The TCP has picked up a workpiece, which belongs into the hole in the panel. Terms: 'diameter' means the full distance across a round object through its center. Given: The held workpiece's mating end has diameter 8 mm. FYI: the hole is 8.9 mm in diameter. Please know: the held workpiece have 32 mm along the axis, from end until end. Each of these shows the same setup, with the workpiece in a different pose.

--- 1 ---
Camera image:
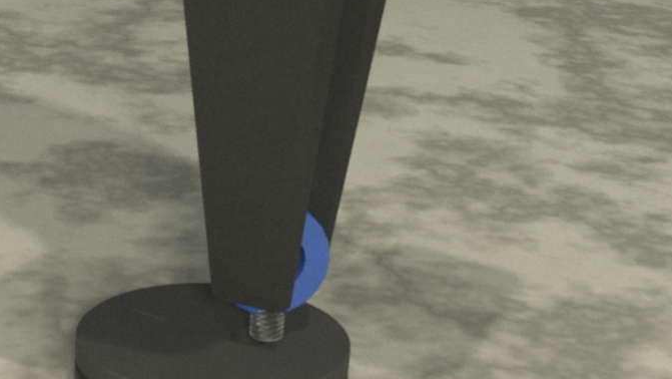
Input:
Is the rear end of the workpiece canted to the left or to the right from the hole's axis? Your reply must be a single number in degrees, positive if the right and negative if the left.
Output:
0

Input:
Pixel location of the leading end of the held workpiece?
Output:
(266, 335)

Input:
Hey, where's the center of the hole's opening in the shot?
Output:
(250, 336)

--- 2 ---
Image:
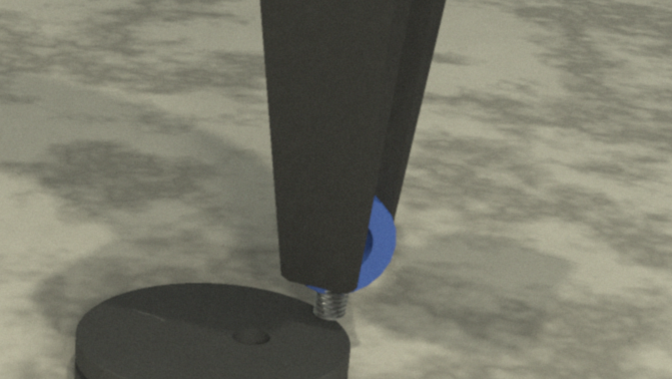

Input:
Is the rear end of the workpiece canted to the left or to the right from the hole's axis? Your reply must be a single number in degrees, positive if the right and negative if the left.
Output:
+4

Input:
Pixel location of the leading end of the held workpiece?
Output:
(329, 313)

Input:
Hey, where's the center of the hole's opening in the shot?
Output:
(250, 336)

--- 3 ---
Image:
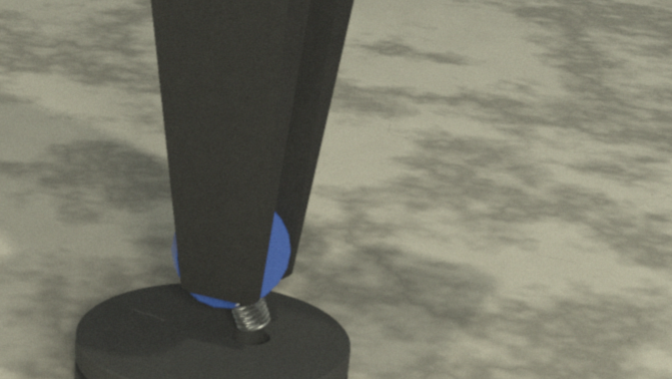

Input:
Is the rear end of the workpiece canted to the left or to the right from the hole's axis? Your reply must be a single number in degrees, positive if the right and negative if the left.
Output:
-19

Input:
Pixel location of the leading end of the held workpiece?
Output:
(254, 323)

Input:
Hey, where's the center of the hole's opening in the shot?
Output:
(250, 336)

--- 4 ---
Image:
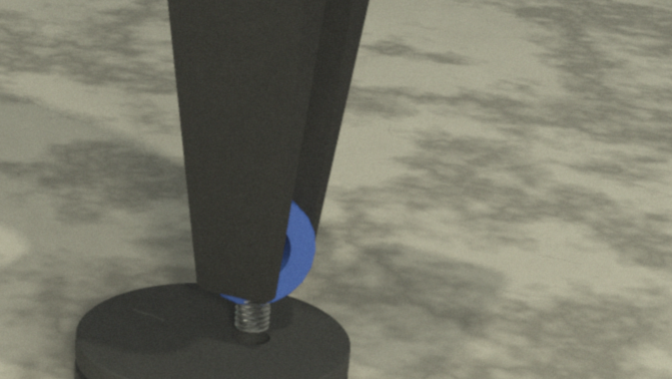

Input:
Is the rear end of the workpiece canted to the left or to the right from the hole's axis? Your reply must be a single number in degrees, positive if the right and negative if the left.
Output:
0

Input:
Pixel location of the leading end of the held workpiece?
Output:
(251, 326)

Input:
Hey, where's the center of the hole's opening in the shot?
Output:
(250, 336)

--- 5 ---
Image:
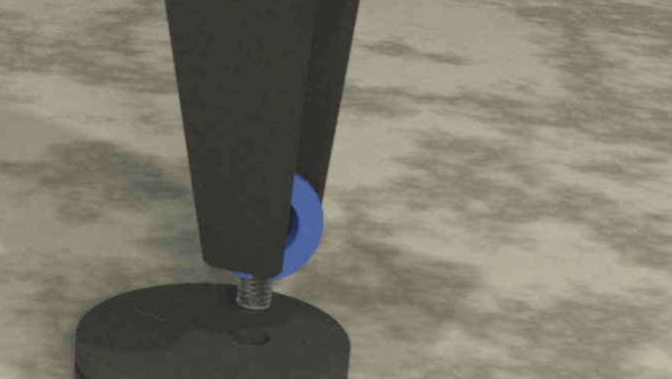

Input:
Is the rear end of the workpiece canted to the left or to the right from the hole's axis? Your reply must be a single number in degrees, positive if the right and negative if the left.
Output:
+4

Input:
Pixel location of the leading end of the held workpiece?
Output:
(252, 303)

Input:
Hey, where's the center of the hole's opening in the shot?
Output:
(250, 336)

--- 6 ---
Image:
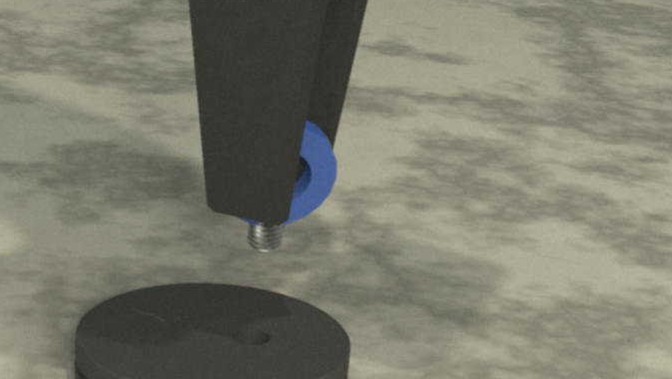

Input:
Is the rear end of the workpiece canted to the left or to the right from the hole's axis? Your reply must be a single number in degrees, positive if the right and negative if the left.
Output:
+5

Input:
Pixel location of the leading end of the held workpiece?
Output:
(263, 242)

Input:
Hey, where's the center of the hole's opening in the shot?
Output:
(250, 336)

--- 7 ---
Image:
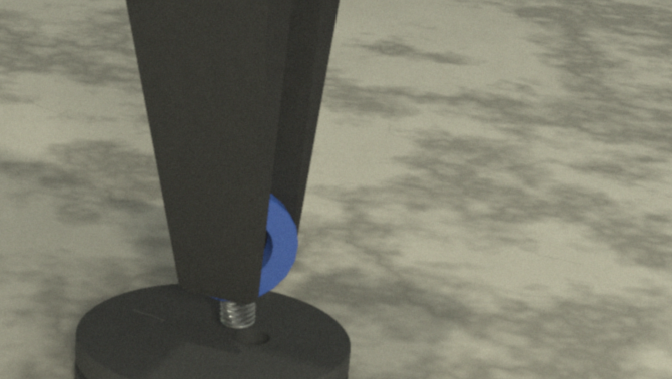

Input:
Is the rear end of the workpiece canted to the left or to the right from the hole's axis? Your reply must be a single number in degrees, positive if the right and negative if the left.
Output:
-3

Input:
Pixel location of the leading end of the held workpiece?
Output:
(238, 320)

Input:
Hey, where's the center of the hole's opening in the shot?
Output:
(250, 336)

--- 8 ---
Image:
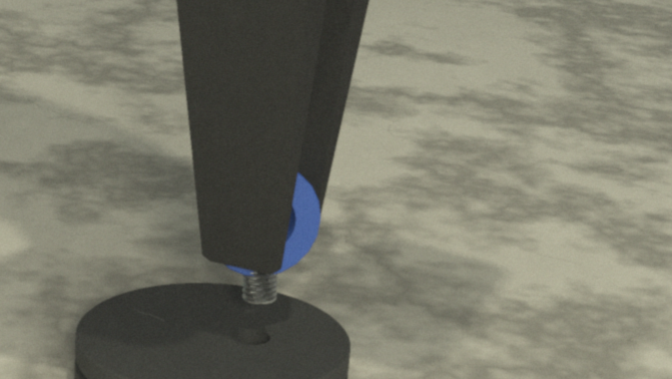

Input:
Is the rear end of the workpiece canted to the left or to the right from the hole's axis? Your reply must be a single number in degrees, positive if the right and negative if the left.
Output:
-2

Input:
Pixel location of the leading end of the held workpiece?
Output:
(259, 298)

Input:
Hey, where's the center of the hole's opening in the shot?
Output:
(250, 336)
